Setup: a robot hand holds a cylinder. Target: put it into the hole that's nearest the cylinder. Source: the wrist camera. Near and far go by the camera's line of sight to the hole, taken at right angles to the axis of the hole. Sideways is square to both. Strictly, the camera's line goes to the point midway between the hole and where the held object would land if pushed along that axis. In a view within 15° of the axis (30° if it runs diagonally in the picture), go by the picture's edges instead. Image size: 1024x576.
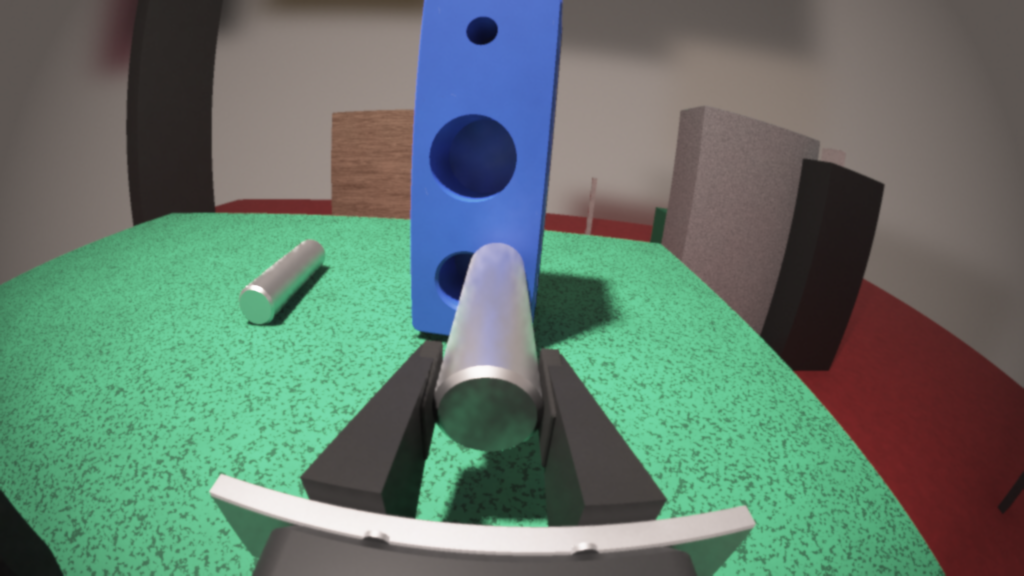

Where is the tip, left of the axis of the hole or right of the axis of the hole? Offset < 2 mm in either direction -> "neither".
Right

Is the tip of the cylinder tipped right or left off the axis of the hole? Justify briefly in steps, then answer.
Tip at (496, 268)
50 mm back along its center line: (494, 303)
If it were straight, that would be at (479, 302)
The difference has a component of 13.0 px right
At about 2.25 px/mm, that's 13.0 / 2.25 = 5.8 mm
Its tail end leans asin(5.8 / 50) = 7° that way, so its tip points left
So: Left

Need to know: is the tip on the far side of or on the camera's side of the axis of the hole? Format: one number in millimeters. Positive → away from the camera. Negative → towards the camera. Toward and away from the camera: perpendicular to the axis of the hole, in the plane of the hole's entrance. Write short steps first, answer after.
Tip at (496, 268), hole at (465, 282)
Gap along the axis ≈ 1.9 mm
Pushed straight in, it lands at (497, 267)
Its miss has a component of 29.4 px towards the camera
Scale that way ≈ 1.6 px/mm
Offset = 29.4 / 1.6 = 18.4 mm
So: -18.4

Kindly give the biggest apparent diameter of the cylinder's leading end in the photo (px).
47

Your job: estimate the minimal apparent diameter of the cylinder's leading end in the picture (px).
44

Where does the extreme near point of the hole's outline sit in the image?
(479, 258)

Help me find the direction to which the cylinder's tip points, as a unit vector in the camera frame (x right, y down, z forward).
[-0.02, -0.36, 0.93]

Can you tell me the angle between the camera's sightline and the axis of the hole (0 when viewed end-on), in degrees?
24

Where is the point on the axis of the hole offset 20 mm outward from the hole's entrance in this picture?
(457, 295)

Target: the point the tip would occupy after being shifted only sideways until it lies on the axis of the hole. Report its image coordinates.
(464, 283)
